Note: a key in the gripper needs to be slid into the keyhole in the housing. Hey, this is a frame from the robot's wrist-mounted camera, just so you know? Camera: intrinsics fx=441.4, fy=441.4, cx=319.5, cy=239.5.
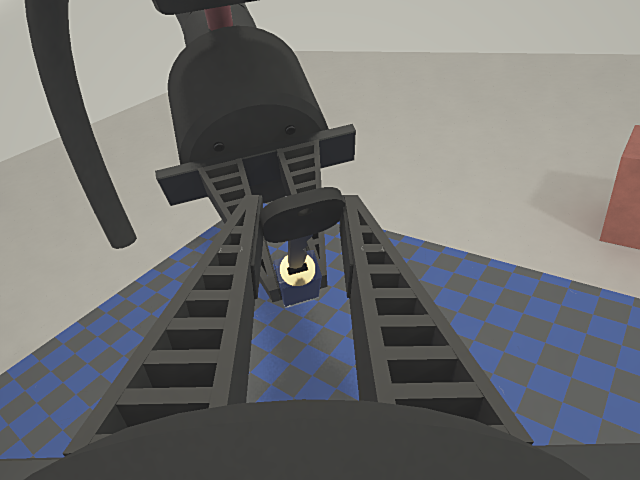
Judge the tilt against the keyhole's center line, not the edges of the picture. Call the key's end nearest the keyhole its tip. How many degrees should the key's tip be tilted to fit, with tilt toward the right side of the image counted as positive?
2.3°
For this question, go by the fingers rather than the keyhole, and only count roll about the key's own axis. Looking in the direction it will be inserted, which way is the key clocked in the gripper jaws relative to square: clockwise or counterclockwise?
Counterclockwise
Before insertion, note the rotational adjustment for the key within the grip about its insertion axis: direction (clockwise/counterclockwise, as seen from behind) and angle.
Clockwise, 16.6°
